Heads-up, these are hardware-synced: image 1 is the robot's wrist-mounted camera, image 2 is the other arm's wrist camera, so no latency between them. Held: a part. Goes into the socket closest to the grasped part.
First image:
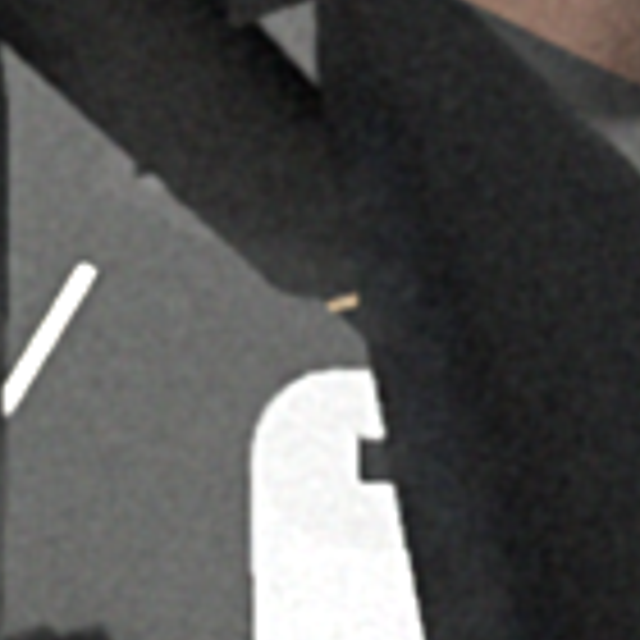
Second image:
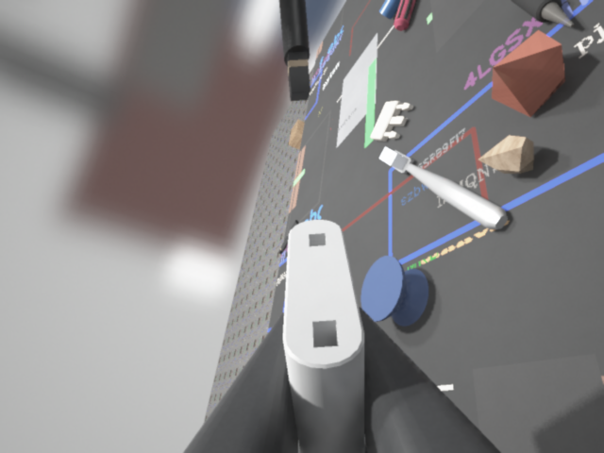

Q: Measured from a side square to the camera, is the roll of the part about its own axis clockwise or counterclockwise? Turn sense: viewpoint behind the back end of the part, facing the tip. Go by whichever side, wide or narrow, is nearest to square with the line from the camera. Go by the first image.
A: Clockwise

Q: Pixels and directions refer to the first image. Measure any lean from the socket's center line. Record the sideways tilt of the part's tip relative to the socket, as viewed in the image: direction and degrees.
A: Right, 24°

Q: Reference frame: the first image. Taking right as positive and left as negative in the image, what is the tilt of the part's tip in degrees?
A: 24°

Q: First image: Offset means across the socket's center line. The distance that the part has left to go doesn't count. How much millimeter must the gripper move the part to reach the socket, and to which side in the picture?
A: 1.1 mm to the right

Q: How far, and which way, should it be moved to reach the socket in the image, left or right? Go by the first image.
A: 1.1 mm right

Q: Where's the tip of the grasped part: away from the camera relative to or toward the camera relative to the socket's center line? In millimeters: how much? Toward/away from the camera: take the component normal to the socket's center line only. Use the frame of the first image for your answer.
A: 1.5 mm toward
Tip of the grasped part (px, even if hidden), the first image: x=401, y=298
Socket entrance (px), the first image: x=395, y=456
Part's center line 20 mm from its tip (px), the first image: x=259, y=158
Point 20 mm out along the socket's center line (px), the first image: x=411, y=351
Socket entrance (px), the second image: x=317, y=239
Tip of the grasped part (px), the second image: x=300, y=96
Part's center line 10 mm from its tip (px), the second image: x=295, y=43
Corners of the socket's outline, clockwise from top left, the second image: x=308, y=234, x=325, y=233, x=326, y=245, x=309, y=246
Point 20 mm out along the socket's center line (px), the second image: x=311, y=155
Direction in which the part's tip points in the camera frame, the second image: [0.09, 0.99, 0.06]
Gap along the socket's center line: 31.4 mm
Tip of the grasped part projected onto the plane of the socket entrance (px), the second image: x=311, y=237
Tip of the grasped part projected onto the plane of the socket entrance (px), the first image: x=377, y=473

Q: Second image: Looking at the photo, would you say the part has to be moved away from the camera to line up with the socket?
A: No

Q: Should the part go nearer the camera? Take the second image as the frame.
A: Yes

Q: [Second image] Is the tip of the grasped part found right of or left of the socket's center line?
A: Left

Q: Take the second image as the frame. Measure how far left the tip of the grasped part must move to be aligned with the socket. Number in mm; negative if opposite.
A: -1.2
